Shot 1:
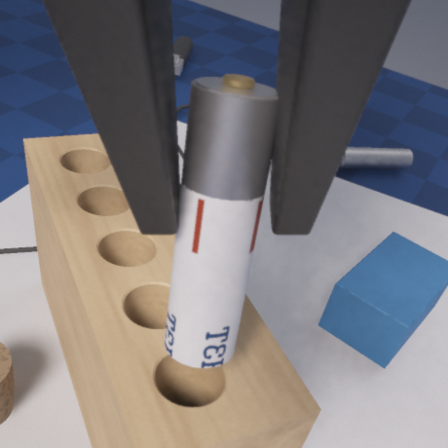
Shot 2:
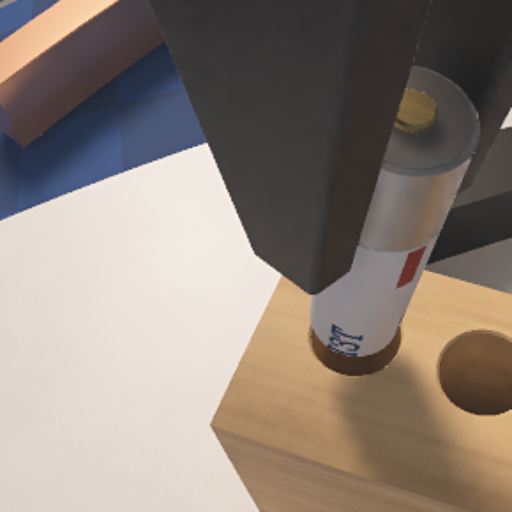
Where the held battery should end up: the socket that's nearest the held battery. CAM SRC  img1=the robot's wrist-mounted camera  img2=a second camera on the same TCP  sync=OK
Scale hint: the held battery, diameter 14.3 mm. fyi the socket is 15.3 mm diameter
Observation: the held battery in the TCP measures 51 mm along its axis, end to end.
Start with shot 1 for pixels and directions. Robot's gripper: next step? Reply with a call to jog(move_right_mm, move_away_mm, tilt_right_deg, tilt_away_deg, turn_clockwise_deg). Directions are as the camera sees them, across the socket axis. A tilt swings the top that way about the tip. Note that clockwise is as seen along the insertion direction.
jog(-0.7, -1.1, 2, -12, 0)
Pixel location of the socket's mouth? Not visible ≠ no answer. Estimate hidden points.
[190, 375]
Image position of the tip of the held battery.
[199, 347]
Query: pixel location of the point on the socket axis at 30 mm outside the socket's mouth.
[209, 270]
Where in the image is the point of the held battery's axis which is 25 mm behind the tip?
[215, 235]
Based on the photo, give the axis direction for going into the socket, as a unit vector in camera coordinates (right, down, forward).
[-0.14, 0.70, 0.70]
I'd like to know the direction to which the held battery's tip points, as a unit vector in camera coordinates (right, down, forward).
[-0.13, 0.83, 0.54]
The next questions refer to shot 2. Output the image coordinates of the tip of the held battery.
[354, 314]
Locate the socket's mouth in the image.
[356, 334]
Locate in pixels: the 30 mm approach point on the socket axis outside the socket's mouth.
[345, 222]
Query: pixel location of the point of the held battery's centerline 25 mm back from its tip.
[376, 237]
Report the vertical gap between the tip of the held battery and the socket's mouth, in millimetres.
8.5
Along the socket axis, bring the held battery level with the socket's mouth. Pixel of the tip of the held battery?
[357, 341]
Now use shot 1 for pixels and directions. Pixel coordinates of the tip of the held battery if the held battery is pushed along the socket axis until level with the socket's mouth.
[194, 372]
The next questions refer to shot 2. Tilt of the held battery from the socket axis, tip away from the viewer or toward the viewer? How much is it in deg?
9.0° away
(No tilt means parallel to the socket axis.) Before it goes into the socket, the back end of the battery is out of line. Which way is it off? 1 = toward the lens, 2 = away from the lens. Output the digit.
1
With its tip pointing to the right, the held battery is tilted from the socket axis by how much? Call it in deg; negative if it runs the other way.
-8.3
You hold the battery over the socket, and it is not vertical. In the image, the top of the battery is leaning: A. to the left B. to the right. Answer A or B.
B
